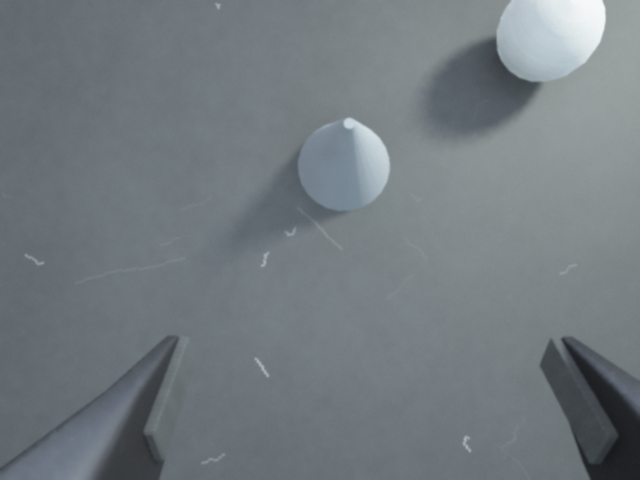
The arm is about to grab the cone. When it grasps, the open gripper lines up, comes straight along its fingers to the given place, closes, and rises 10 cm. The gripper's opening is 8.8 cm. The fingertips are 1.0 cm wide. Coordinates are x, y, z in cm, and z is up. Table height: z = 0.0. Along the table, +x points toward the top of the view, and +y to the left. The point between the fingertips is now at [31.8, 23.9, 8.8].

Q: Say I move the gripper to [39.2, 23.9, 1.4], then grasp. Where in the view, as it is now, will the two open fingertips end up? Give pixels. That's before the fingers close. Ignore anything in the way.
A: [251, 156] and [450, 155]

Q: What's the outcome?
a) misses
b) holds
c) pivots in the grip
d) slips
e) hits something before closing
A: b

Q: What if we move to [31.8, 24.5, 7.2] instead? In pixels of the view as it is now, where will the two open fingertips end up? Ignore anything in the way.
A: [191, 341] and [495, 342]

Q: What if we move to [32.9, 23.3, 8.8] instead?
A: [217, 305] and [565, 305]

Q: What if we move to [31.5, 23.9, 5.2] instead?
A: [226, 343] and [489, 344]

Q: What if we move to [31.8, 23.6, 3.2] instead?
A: [247, 328] and [478, 329]

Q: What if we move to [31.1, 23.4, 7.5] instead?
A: [227, 367] and [541, 368]

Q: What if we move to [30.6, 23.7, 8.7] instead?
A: [202, 397] and [553, 399]

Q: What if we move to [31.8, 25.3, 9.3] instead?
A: [130, 352] and [494, 353]
